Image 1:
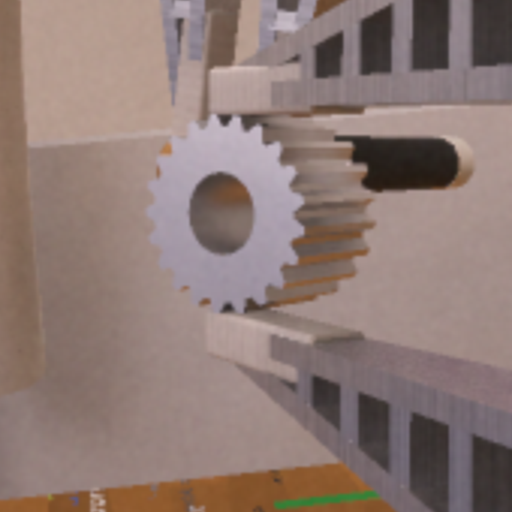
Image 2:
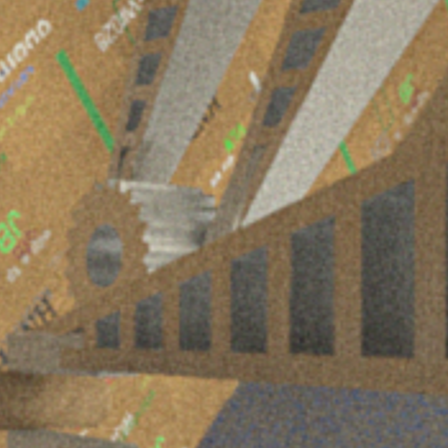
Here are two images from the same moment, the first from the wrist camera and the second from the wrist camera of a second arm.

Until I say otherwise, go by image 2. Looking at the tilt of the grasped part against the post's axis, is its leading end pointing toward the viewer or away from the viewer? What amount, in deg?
0 degrees
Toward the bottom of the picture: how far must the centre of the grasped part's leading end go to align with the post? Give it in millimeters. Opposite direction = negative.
27.0
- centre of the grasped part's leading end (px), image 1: [295, 208]
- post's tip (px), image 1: [173, 169]
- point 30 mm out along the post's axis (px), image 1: [50, 172]
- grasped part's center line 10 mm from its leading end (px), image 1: [258, 210]
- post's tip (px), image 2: [100, 397]
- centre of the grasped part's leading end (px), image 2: [103, 256]
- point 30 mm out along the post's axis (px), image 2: [224, 394]
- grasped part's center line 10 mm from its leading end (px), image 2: [146, 258]
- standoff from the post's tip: 1.4 mm
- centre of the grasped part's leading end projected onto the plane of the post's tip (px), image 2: [97, 255]
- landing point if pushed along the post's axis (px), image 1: [300, 207]
